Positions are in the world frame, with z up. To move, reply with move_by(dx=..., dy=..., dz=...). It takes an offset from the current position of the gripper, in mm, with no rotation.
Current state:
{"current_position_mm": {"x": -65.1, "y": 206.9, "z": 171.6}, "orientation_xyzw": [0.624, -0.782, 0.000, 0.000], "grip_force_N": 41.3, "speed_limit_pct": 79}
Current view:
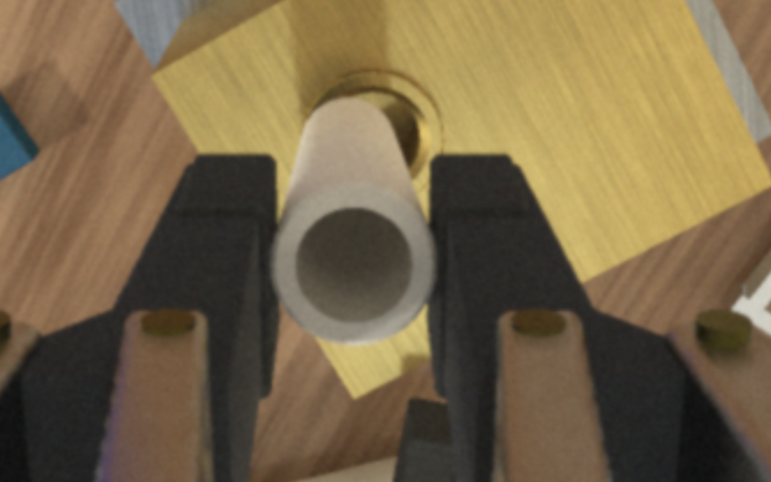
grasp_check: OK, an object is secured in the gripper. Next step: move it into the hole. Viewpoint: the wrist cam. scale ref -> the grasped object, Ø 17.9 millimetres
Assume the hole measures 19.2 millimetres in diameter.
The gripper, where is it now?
{"x": -65.1, "y": 206.9, "z": 171.6}
